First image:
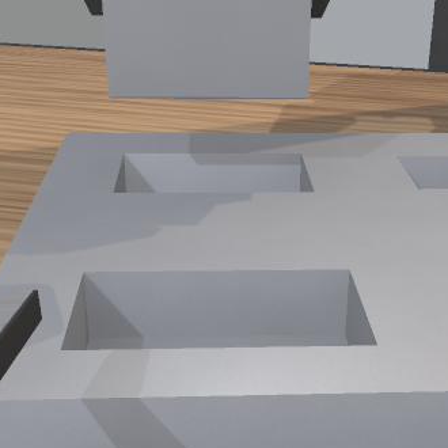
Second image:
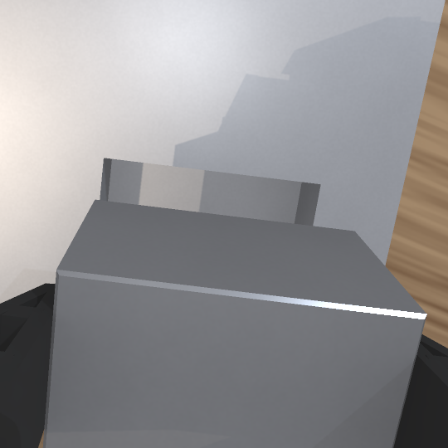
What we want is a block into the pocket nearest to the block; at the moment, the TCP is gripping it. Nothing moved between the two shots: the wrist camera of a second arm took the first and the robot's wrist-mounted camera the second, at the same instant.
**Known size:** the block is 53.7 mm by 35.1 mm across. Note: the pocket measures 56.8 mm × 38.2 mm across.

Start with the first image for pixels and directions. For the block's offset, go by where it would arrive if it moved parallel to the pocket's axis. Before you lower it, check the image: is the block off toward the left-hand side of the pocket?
Yes
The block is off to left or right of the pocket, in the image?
Left
